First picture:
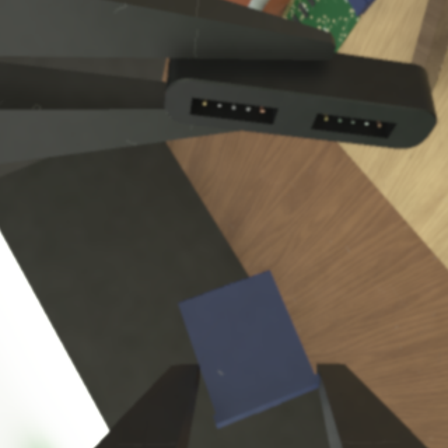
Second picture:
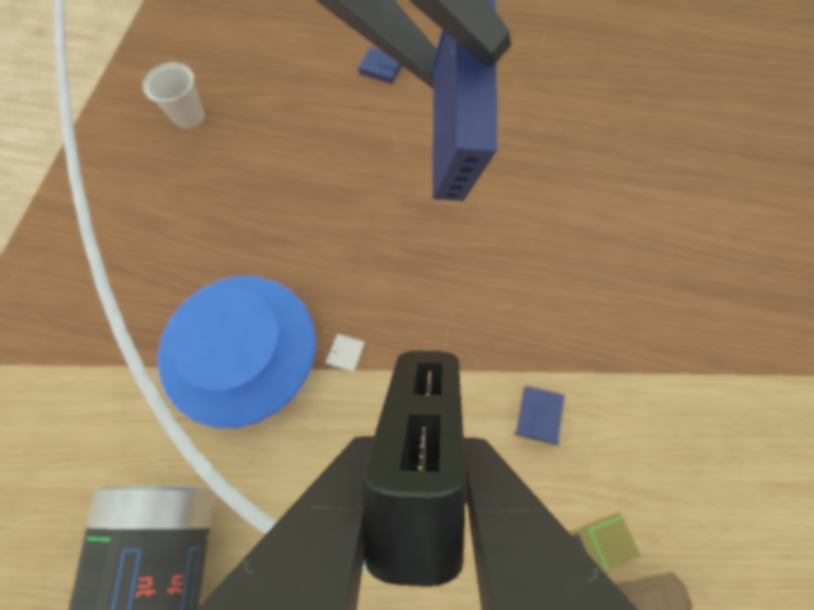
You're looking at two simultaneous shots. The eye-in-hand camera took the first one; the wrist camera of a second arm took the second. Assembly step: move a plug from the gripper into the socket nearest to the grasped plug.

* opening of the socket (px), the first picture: (233, 111)
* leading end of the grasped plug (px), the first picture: (225, 290)
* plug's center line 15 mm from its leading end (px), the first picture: (246, 345)
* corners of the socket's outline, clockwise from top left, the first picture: (191, 97), (278, 108), (273, 124), (189, 114)
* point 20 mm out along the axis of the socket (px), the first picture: (233, 168)
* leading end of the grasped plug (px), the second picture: (461, 179)
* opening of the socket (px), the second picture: (422, 439)
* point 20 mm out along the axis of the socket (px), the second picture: (423, 347)
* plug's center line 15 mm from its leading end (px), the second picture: (461, 102)
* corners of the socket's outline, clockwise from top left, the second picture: (408, 413), (441, 415), (439, 472), (399, 470)
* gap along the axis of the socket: 52.7 mm
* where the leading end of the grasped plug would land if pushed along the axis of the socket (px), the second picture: (454, 442)
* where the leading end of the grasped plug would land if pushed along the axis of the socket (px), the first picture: (228, 126)
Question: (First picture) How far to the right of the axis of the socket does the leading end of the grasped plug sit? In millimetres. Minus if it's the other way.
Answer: -1.5
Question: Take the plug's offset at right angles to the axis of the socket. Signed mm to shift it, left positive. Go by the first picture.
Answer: -1.5 mm
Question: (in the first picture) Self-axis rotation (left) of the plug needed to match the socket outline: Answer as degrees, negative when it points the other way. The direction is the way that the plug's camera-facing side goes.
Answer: -10.9
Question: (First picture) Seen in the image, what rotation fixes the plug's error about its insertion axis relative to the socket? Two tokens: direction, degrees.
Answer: clockwise 10.9
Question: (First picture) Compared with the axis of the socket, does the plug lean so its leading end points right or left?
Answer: left
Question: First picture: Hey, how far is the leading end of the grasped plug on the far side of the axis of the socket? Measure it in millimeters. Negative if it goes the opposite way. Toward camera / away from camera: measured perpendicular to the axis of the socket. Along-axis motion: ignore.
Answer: +6.6
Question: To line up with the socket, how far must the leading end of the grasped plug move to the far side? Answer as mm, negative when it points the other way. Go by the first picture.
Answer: -6.6
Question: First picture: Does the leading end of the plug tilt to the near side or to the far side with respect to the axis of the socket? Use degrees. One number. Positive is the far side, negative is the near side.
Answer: -2.2
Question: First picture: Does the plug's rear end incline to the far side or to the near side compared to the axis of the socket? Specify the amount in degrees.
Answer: 2.2° to the far side
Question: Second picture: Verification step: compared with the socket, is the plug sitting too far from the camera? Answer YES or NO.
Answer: NO
